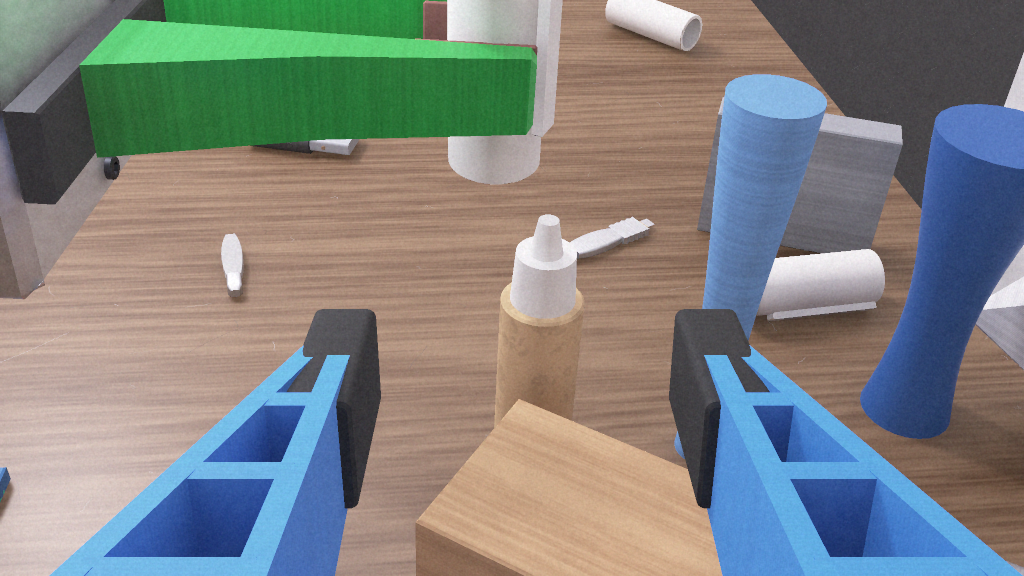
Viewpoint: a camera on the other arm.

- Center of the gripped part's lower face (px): (494, 159)
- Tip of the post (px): (548, 220)
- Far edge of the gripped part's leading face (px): (496, 136)
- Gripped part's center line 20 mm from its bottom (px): (496, 78)
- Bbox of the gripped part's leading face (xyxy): [448, 136, 539, 185]
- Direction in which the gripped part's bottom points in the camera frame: [-0.03, 0.77, 0.64]
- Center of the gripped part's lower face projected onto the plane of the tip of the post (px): (492, 205)
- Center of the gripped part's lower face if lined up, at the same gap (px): (552, 173)
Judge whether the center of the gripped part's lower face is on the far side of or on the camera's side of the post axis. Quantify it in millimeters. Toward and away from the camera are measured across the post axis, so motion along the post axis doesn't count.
4.6 mm to the far side
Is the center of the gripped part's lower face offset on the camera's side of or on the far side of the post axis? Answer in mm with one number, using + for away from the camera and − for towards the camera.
4.6
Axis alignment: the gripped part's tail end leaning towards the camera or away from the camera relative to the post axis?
Towards
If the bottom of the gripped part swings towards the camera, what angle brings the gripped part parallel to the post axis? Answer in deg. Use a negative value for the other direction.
3
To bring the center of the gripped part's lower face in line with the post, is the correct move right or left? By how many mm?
13.0 mm right
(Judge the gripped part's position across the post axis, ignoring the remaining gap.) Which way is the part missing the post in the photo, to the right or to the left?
It's missing it to the left.
